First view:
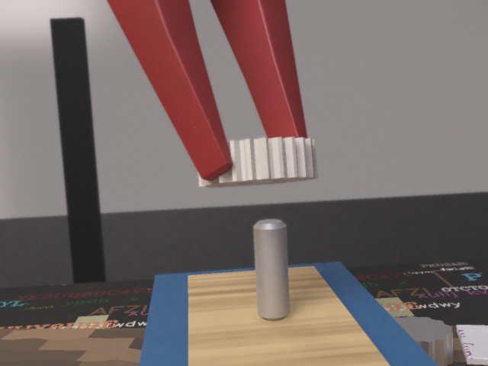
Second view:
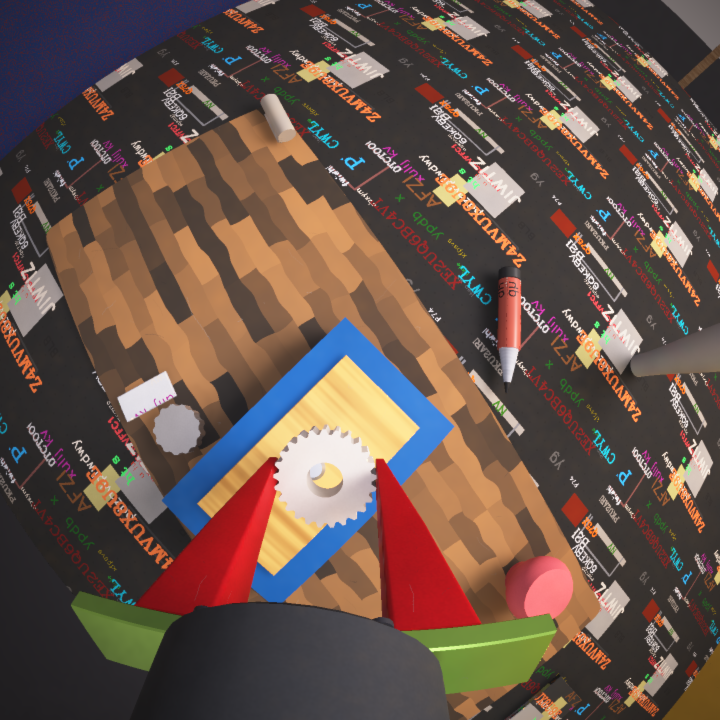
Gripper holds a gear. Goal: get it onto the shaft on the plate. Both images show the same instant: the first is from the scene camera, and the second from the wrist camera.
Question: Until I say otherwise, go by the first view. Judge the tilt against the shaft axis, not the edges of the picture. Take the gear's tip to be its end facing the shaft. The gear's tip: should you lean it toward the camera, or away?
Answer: away
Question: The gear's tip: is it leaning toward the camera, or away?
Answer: toward
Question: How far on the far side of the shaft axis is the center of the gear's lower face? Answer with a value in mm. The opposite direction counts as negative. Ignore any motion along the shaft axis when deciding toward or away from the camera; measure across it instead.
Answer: -4.1
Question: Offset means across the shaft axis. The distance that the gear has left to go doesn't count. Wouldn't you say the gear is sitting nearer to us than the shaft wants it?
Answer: Yes
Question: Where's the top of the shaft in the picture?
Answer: [269, 221]
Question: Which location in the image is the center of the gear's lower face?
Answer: [258, 182]
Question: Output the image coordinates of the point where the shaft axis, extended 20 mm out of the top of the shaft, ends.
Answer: [266, 162]
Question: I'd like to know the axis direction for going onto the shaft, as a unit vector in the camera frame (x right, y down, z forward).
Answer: [0.05, 0.99, 0.14]
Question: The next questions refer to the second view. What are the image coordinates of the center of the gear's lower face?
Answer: [326, 472]
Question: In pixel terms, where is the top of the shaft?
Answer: [313, 468]
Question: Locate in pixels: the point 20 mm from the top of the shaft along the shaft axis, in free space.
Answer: [314, 474]
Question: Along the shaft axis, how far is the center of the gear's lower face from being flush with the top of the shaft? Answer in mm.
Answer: 13.9 mm
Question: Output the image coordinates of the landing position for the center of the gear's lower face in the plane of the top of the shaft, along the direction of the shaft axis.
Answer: [324, 468]
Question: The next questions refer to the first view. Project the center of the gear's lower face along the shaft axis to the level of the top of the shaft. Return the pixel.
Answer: [260, 224]
